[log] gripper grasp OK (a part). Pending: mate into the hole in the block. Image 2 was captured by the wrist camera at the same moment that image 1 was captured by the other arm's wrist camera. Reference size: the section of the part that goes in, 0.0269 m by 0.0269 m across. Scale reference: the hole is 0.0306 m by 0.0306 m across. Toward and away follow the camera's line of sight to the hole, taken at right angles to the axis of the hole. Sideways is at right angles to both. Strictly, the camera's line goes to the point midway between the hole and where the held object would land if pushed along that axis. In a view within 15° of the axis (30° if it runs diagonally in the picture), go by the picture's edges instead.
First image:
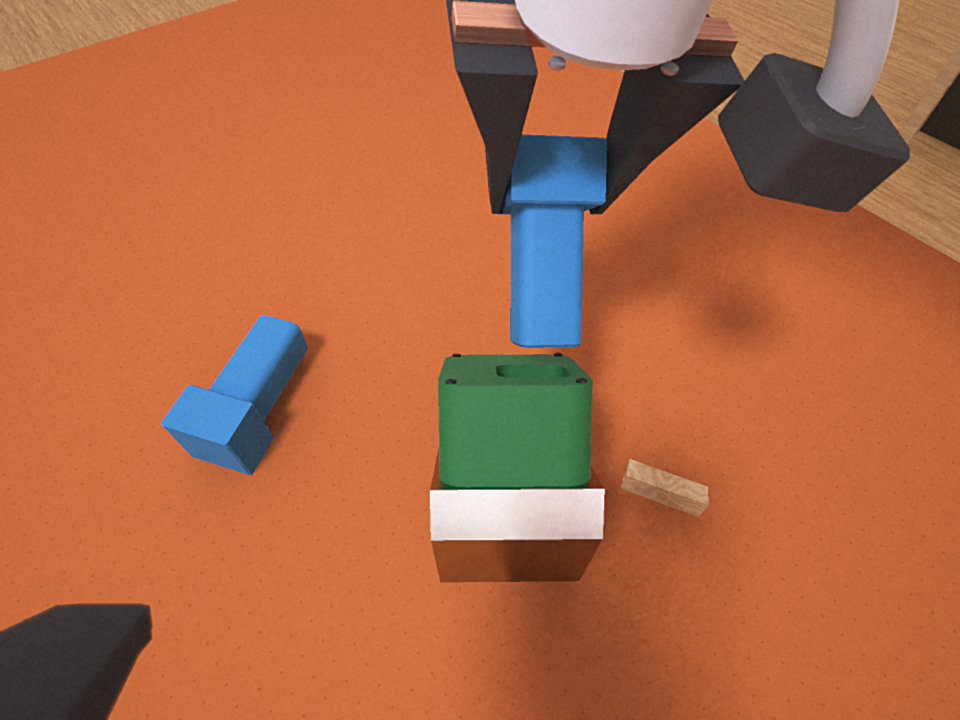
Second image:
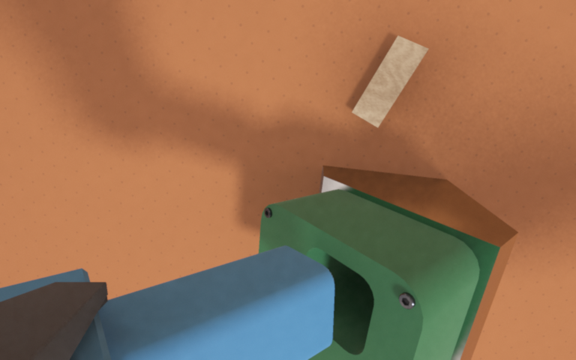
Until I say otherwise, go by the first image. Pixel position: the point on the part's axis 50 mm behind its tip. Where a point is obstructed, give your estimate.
(545, 226)

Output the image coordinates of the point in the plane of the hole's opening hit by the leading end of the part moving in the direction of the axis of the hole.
(544, 369)

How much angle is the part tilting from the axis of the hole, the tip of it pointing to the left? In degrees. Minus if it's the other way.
-0.1

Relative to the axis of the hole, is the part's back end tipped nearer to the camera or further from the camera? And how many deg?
further, 2.3 degrees

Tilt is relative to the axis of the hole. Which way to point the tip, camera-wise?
Away from the camera.

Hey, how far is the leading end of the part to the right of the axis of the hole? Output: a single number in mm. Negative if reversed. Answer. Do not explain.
5.4

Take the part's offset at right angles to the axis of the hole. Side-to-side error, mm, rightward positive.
5.4 mm

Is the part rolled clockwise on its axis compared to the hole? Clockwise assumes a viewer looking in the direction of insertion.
no

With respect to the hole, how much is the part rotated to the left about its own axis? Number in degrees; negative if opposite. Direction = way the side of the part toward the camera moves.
-8.5

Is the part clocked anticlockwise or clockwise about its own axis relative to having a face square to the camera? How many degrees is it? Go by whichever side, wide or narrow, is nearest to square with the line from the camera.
anticlockwise, 15.3 degrees

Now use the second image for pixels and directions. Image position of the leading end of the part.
(306, 292)

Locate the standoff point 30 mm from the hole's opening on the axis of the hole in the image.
(262, 338)

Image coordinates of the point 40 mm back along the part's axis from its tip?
(184, 346)

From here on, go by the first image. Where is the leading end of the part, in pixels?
(544, 344)

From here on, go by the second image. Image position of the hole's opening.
(332, 299)

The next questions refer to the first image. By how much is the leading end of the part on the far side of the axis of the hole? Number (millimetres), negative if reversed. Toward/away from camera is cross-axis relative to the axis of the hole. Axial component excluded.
3.5

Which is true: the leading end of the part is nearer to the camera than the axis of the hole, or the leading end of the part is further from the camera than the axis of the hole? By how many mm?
further, 3.5 mm

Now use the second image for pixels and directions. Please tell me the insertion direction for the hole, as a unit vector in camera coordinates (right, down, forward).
[0.77, -0.13, 0.63]

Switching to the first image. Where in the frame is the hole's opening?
(531, 370)

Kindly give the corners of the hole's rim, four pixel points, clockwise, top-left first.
(494, 364), (562, 364), (573, 377), (497, 378)

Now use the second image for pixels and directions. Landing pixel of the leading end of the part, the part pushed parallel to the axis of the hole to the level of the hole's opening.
(328, 280)

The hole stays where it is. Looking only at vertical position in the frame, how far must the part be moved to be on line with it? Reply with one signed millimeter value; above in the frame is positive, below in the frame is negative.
-5.9 mm

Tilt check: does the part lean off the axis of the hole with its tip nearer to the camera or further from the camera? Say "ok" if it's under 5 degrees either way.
ok

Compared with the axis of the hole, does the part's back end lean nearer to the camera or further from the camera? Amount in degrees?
further, 1.3 degrees
